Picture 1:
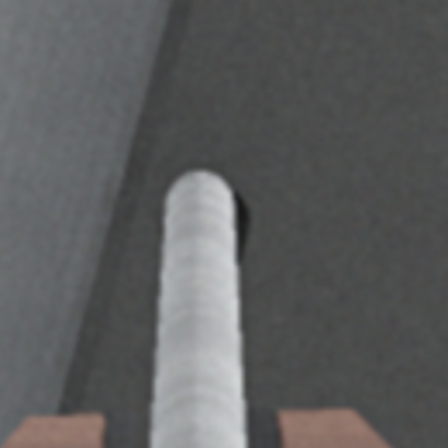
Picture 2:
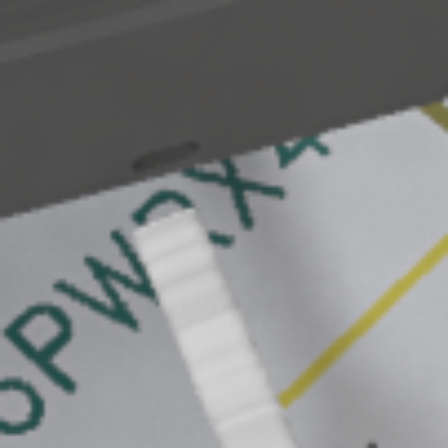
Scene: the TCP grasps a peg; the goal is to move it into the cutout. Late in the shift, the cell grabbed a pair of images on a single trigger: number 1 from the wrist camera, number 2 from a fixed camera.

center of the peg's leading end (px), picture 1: [200, 237]
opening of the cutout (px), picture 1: [208, 250]
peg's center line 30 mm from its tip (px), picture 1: [199, 383]
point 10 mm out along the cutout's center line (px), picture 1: [209, 291]
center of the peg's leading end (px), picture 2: [164, 222]
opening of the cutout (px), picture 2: [165, 156]
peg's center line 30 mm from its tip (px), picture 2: [244, 411]
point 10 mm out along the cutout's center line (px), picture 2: [191, 216]
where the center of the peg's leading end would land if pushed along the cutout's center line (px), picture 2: [141, 168]
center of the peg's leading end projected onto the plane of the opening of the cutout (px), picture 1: [199, 203]
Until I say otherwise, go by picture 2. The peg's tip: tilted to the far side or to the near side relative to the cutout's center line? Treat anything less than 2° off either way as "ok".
ok
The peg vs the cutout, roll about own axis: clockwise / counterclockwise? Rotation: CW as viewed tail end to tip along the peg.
counterclockwise
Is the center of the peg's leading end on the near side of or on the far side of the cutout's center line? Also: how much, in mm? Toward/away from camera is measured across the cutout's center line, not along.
far side, 0.5 mm
